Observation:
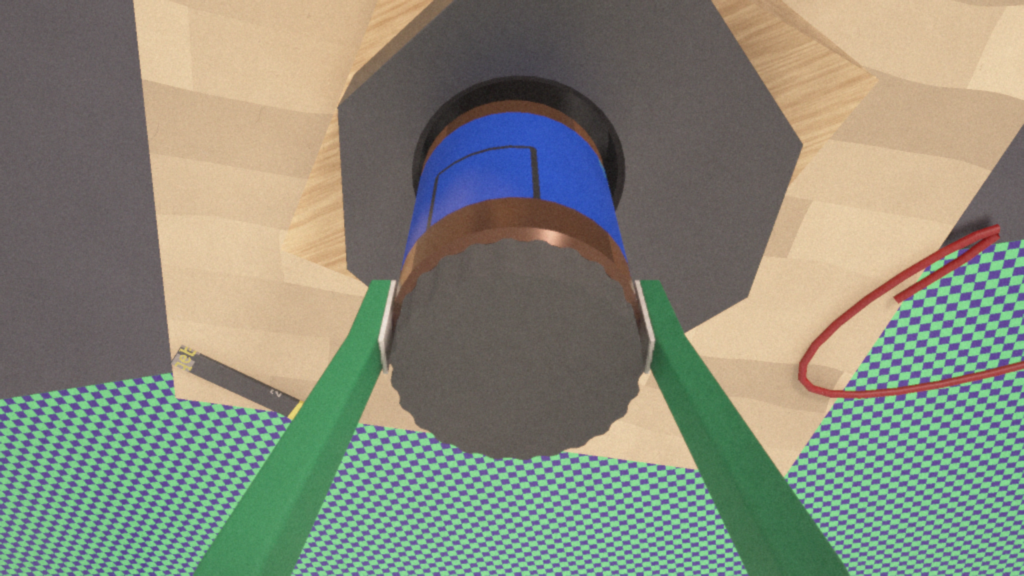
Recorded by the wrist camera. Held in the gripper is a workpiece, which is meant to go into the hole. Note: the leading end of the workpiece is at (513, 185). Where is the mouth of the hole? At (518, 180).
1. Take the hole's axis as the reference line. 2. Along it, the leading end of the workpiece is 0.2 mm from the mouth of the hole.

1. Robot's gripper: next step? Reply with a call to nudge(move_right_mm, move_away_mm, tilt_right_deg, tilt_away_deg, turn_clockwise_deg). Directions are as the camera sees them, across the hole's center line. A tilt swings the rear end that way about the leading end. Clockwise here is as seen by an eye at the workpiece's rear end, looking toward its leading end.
nudge(1.7, -1.6, 0, 0, 0)
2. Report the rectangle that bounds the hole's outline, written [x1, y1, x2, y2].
[418, 82, 618, 262]
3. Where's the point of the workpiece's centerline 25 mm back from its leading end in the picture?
(513, 228)
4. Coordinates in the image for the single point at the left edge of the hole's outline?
(419, 183)
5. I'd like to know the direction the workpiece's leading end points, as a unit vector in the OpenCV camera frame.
[0.00, -0.59, 0.81]
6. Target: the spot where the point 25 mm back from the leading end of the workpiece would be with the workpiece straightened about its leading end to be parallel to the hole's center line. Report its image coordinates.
(513, 228)
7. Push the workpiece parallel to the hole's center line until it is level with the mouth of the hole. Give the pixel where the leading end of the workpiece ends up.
(513, 185)
